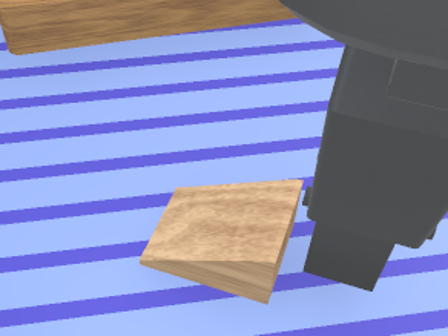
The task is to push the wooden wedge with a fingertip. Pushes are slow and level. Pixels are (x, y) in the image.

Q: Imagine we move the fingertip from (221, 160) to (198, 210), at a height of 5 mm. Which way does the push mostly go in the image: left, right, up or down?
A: down

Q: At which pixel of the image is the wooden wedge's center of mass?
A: (236, 235)

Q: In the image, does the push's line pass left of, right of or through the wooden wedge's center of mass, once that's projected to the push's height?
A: Left of it

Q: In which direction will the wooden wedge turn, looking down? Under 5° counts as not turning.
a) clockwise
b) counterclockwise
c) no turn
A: b
